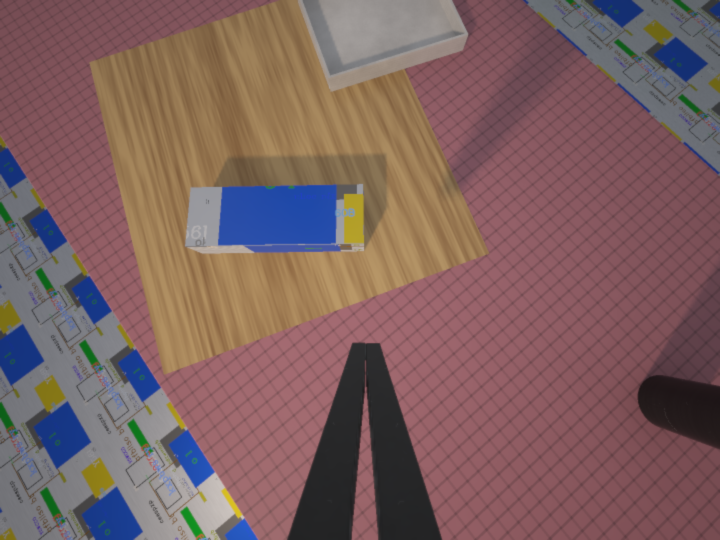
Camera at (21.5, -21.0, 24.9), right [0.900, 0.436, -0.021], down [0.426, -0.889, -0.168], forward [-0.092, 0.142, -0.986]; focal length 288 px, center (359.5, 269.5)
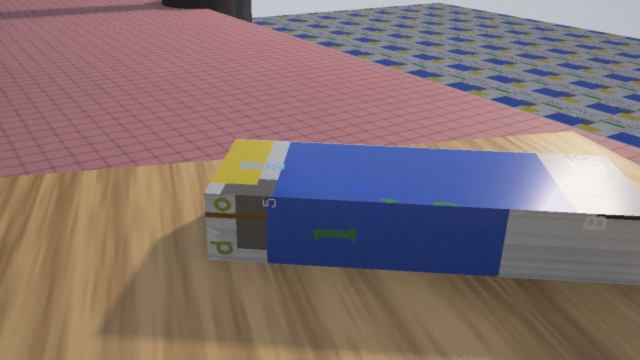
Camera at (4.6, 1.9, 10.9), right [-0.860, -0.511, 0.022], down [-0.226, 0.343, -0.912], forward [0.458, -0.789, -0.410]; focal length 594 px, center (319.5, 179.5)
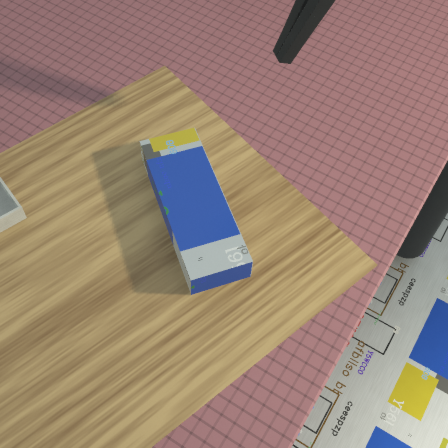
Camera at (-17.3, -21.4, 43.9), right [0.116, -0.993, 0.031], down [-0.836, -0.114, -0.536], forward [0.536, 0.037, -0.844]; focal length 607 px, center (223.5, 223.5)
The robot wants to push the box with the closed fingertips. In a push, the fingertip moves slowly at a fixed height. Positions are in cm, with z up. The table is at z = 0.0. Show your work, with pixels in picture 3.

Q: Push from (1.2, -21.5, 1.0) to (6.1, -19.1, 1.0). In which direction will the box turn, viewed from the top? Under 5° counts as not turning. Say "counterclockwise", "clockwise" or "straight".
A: Center of mass: (193, 206)
Path: (237, 322) to (213, 262)
The line of the push goes through the center of mass.
That leaves almost no lever to turn it.
Answer: straight
